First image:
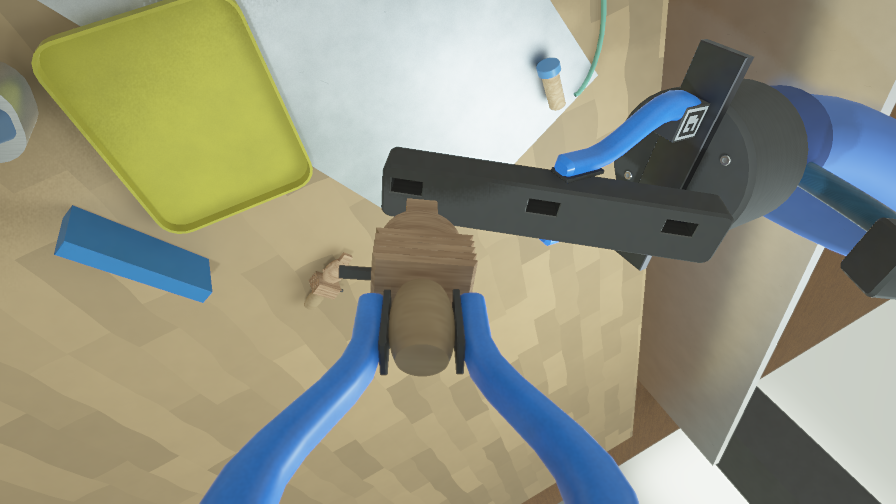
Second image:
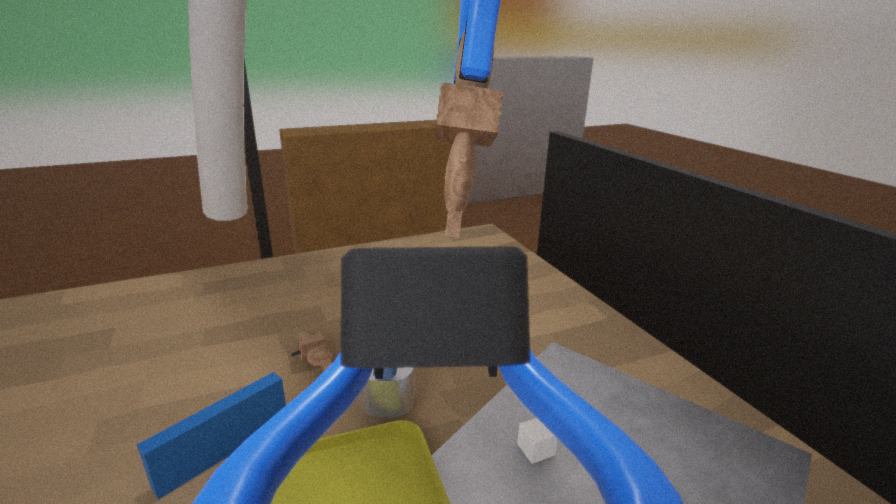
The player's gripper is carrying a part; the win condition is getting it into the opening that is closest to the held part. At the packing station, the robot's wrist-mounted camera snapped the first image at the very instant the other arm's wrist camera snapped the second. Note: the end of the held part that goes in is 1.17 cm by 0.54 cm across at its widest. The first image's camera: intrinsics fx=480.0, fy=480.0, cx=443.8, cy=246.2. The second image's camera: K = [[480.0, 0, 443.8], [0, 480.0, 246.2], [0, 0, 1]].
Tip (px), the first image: (421, 205)
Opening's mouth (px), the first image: (406, 187)
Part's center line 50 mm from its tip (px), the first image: (421, 281)
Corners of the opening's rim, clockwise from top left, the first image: (391, 177), (422, 182), (421, 196), (390, 191)
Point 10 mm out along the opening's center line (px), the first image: (402, 200)
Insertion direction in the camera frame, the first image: [0.10, -0.63, 0.77]
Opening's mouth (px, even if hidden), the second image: (444, 277)
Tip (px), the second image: (451, 236)
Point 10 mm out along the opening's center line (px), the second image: (443, 253)
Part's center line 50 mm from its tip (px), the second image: (468, 112)
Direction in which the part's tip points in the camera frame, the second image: [-0.13, 0.99, 0.03]
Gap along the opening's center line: 15.9 mm
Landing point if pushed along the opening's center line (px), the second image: (452, 276)
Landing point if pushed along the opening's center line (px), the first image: (426, 183)
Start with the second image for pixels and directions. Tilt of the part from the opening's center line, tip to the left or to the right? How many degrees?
Left, 8°
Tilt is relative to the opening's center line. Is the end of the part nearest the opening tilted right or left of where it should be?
left
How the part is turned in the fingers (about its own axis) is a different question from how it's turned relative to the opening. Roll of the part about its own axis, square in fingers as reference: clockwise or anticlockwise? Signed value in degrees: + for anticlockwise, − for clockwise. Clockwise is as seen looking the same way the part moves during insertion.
-5
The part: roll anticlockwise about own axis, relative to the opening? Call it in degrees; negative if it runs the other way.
0
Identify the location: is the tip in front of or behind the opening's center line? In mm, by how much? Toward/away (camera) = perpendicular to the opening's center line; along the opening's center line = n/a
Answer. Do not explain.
In front, 8.2 mm
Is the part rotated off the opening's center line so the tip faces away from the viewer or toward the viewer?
Away
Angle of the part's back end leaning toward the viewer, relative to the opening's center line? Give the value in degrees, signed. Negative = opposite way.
7
